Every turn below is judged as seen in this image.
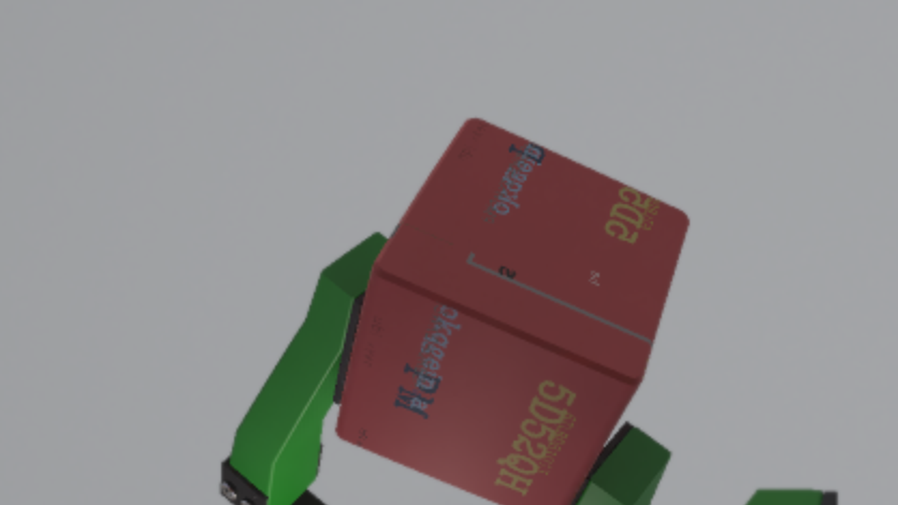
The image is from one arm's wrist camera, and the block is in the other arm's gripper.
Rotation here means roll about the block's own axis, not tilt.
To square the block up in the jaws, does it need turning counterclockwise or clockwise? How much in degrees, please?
19° clockwise
